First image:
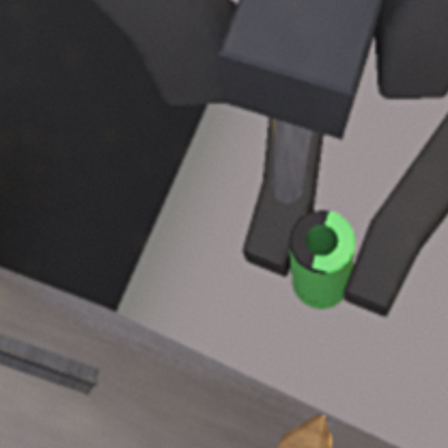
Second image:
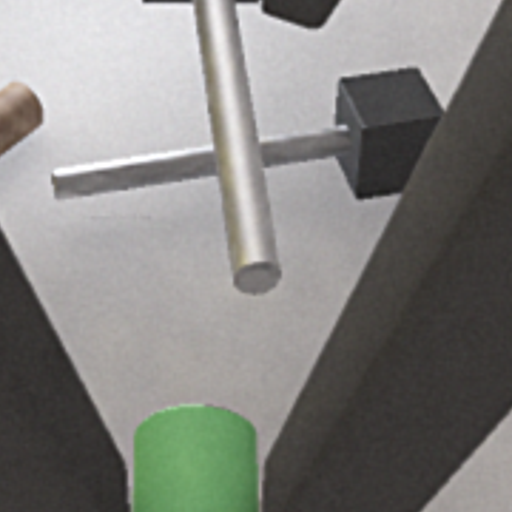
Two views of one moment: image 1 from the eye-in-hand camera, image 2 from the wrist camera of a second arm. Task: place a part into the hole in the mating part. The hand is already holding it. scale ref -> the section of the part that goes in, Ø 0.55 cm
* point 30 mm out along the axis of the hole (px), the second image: [194, 206]
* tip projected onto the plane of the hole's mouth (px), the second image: [261, 434]
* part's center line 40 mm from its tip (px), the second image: [219, 41]
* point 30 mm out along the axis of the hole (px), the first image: [323, 178]
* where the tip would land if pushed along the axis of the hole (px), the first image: [289, 228]
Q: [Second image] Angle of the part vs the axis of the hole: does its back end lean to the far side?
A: yes
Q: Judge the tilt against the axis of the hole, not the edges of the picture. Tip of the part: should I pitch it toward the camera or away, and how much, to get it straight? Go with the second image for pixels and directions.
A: Away, 5°
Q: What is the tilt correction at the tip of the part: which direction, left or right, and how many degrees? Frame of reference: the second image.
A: Left, 6°
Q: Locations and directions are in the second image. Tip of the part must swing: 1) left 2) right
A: 1
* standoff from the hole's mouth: 19 mm
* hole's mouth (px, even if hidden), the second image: [195, 434]
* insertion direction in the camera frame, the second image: [-0.01, 0.91, -0.42]
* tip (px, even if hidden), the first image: [287, 189]
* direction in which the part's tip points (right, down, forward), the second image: [0.09, 0.86, -0.50]
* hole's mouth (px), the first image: [322, 240]
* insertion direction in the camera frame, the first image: [0.00, 0.54, 0.84]
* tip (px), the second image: [257, 282]
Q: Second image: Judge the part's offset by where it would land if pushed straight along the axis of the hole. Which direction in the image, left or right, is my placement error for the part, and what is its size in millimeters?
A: Right, 7 mm
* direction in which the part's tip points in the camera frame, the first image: [-0.06, 0.44, 0.90]
